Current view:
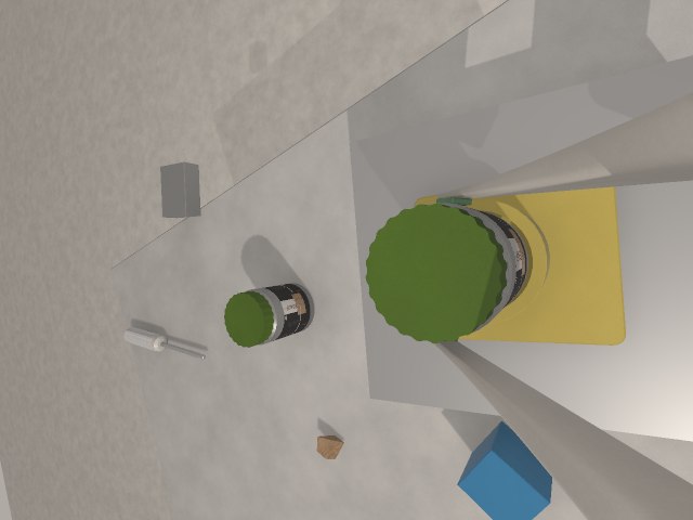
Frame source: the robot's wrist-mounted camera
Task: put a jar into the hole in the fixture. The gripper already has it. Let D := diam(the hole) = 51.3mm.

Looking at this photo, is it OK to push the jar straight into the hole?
Yes. It's lined up and straight, so guide it straight in.
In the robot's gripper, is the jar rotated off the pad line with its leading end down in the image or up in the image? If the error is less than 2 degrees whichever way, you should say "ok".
ok
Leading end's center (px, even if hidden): x=474, y=262
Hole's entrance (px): x=476, y=261
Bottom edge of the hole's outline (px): x=475, y=312
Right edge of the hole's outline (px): x=532, y=263
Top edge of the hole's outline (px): x=477, y=210
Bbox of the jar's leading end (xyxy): [429, 216, 523, 307]
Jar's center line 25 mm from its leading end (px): x=461, y=265
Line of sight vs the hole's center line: 12 degrees
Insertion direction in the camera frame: [0.51, -0.05, 0.86]
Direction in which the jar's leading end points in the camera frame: [0.51, -0.05, 0.86]
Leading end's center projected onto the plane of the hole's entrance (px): x=475, y=261
